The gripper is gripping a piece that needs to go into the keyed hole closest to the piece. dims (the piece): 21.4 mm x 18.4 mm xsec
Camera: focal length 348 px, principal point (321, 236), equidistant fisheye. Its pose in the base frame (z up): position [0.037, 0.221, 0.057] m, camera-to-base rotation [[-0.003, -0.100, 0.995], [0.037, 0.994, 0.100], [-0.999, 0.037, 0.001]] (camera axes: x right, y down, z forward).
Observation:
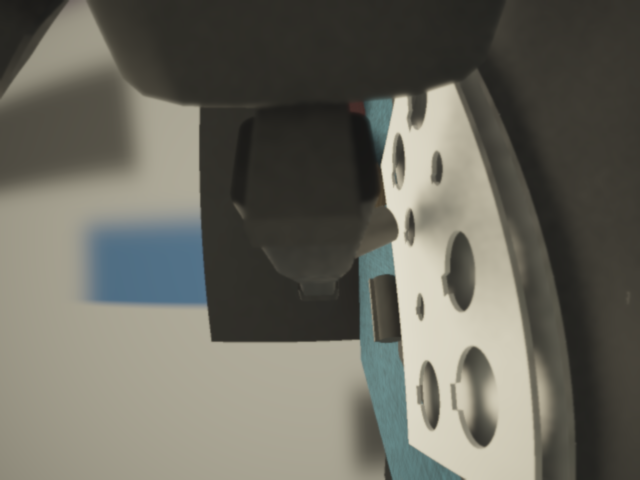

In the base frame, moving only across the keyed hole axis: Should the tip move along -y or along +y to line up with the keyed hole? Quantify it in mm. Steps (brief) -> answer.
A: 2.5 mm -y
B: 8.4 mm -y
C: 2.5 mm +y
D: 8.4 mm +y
Move down in the image ≈ 2.1 mm, along [-0.08, 1.00, 0.00]
Move farther from the camera ≈ 4.7 mm, along [1.00, 0.08, 0.00]
y: 2.1 × 1.0 + 4.7 × 0.08 = 2.5 mm
Final answer: C
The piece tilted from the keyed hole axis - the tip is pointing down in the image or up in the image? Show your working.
Tip at (387, 223)
10 mm back along its center line: (370, 230)
If it were straight, that would be at (366, 224)
The difference has a component of 6.3 px down in the image
At about 2.08 px/mm, that's 6.3 / 2.08 = 3.0 mm
Its rear end leans asin(3.0 / 10) = 17° that way, so its tip points up in the image
Final answer: Up
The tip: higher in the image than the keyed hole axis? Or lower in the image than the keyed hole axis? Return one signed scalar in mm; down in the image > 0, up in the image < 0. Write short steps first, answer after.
Tip at (387, 223), keyed hole at (409, 227)
Gap along the axis ≈ 12.6 mm
Pushed straight in, it lands at (411, 222)
Its miss has a component of 4.2 px up in the image
Scale that way ≈ 2.0 px/mm
Offset = 4.2 / 2.0 = 2.1 mm
Final answer: -2.1
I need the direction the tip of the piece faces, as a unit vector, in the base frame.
[0.38, -0.28, -0.89]
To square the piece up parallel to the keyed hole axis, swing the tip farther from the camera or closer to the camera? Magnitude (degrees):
Closer, 22°
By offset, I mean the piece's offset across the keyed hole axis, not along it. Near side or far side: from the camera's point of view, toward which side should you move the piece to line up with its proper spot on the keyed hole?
Far side
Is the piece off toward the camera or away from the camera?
toward the camera
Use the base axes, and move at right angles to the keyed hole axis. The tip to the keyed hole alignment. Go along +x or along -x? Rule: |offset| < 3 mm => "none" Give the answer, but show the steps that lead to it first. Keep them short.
Move down in the image ≈ 2.1 mm, along [-0.08, 1.00, 0.00]
Move farther from the camera ≈ 4.7 mm, along [1.00, 0.08, 0.00]
x: 2.1 × -0.08 + 4.7 × 1.0 = 4.5 mm
Final answer: +x
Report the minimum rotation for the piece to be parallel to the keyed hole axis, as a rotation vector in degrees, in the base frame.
[16, 22, 0]
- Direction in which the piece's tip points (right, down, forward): [0.87, -0.34, 0.34]
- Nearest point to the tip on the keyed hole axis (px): (385, 228)
